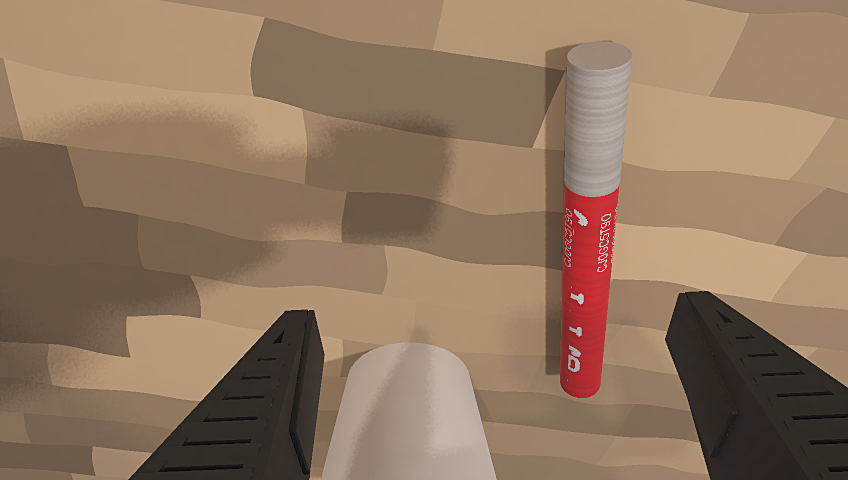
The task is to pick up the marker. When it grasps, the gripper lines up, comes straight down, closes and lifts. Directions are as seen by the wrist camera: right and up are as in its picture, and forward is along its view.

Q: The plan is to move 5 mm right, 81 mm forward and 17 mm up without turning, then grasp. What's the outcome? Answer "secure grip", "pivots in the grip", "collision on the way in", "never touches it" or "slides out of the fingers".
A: collision on the way in

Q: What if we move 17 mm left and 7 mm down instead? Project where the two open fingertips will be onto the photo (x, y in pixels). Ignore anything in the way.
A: (229, 372) and (580, 357)

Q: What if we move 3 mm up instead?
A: (319, 319) and (671, 302)

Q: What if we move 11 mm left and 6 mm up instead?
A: (260, 299) and (610, 282)

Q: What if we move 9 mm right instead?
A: (369, 332) and (721, 316)

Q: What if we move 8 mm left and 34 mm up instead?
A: (277, 150) and (628, 132)
